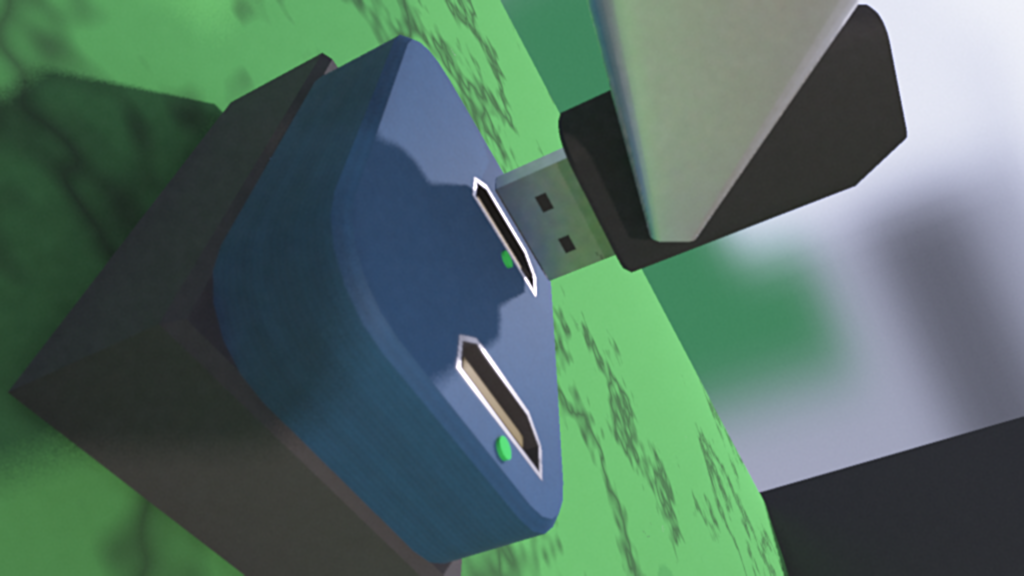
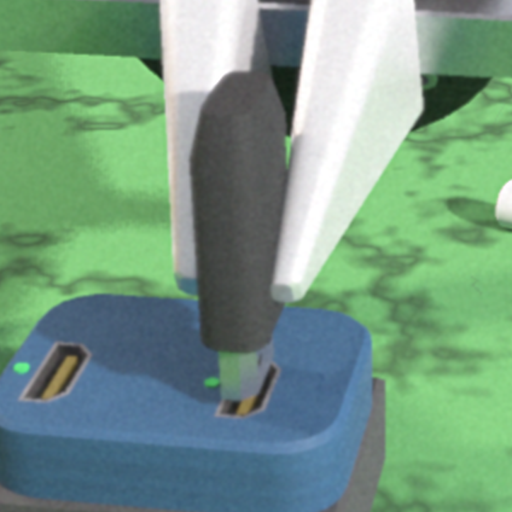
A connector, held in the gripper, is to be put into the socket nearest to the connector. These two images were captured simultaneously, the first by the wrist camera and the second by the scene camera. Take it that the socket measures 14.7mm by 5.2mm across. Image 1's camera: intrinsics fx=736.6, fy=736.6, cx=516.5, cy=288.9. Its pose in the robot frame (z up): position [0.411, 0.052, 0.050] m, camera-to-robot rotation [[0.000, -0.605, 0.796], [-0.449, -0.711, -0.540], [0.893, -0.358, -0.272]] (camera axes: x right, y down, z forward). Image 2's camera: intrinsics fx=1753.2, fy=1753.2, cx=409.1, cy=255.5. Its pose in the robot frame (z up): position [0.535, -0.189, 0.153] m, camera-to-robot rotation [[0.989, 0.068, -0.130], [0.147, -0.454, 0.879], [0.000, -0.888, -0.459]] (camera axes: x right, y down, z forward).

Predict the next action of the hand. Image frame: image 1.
It's lined up and straight, so slide it straight in.
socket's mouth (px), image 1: (506, 233)
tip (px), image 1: (521, 227)
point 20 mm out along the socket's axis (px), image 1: (667, 165)
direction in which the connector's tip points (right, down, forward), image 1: [-0.89, 0.36, 0.27]
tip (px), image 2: (250, 374)
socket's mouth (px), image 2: (250, 387)
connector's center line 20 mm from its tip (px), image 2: (243, 243)
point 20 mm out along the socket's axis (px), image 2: (244, 257)
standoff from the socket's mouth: 2 mm
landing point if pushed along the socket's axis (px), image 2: (250, 387)
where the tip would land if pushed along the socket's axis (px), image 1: (506, 234)
